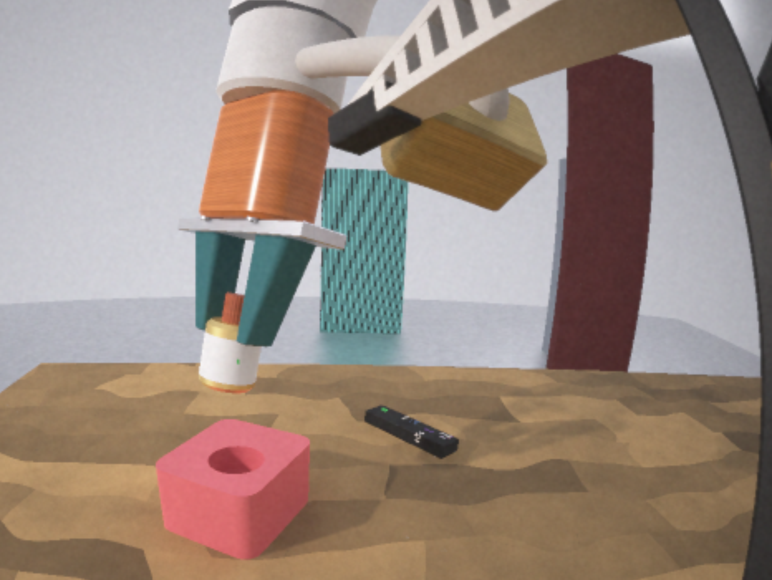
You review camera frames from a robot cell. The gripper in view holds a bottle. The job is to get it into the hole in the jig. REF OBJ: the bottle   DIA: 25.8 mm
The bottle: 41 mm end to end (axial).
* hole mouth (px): x=236, y=459
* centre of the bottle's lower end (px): x=225, y=385
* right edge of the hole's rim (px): x=264, y=458
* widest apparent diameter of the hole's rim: 57 px
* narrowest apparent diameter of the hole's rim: 28 px
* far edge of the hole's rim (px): x=235, y=446
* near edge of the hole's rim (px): x=237, y=474
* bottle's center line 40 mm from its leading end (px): x=240, y=298
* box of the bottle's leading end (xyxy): [202, 378, 249, 393]
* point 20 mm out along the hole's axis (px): x=234, y=422
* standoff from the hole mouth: 40 mm
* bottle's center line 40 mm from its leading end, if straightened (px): x=222, y=298
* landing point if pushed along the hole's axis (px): x=229, y=462
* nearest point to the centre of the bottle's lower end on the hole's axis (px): x=232, y=383

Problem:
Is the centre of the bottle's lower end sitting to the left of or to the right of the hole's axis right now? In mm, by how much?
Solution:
left, 3 mm

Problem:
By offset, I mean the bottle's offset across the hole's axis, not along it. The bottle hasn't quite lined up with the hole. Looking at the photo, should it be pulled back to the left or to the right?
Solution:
It should be pulled back to the right.

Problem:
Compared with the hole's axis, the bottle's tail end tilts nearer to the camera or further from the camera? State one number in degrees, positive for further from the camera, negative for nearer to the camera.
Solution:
5
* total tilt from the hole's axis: 12°
